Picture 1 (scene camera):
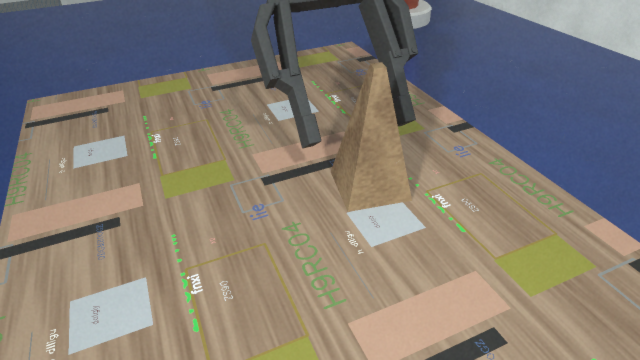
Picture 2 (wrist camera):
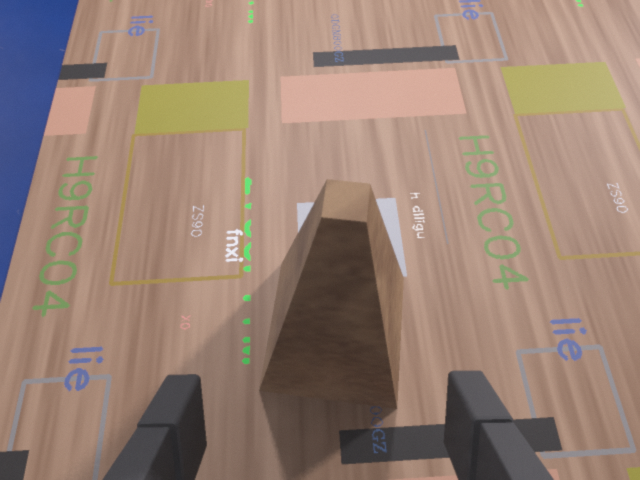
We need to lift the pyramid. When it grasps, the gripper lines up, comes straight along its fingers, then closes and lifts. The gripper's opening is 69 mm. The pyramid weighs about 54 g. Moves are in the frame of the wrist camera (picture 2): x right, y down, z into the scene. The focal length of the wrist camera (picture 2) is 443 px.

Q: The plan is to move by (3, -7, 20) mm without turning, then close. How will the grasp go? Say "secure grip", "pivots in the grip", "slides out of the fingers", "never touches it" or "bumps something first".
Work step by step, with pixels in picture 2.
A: Open fingertips: (227, 368) and (436, 365)
Their height above the table: 13 mm
Way in: clear.
The fingers overlap it by 19 mm from their tips.
Width at the pads: 44 mm
Once gripped, the pads press on it about 15° from head-on.
Weight: about 54 g
Center of mass: (337, 309)
The pads can hold that.
Answer: secure grip

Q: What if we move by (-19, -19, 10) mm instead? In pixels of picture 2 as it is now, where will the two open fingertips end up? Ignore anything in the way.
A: (151, 336) and (375, 333)

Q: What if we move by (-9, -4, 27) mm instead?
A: (198, 368) and (397, 366)

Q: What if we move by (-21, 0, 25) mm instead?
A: (161, 383) and (363, 380)

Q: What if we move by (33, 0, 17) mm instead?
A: (318, 391) and (531, 388)

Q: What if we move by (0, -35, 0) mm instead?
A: (204, 290) and (445, 286)
